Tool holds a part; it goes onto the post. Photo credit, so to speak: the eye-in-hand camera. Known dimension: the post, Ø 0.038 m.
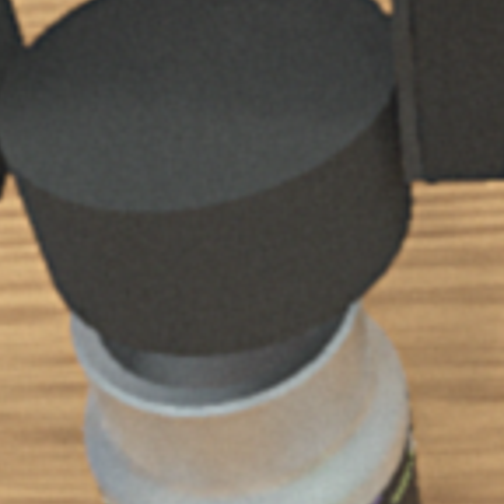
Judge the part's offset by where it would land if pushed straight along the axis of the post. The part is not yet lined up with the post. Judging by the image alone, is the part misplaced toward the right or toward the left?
Toward the right

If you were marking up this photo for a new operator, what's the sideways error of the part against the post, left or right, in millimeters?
Right, 4 mm

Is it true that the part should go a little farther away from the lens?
Yes
